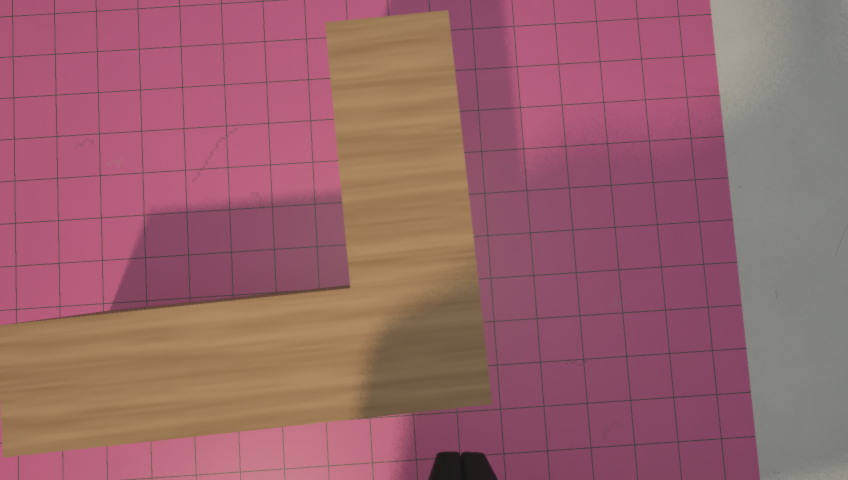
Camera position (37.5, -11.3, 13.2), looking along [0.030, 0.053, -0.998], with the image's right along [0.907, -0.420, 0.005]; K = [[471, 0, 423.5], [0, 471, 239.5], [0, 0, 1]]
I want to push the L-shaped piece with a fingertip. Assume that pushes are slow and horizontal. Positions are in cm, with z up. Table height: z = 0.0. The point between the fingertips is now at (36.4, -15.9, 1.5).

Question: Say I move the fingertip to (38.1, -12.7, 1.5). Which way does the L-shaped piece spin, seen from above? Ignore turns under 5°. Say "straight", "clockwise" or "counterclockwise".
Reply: counterclockwise
